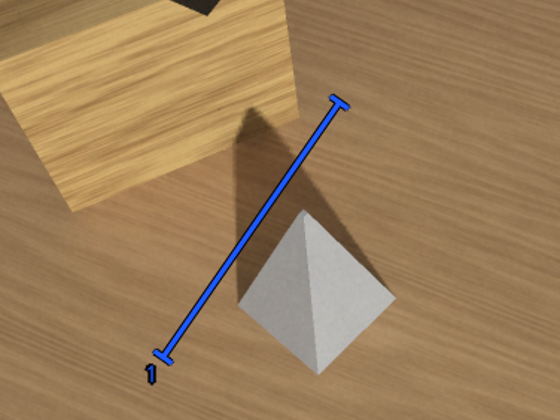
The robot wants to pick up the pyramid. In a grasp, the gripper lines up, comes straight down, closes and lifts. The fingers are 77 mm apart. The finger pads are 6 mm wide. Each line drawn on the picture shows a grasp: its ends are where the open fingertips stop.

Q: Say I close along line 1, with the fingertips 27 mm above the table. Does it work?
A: No
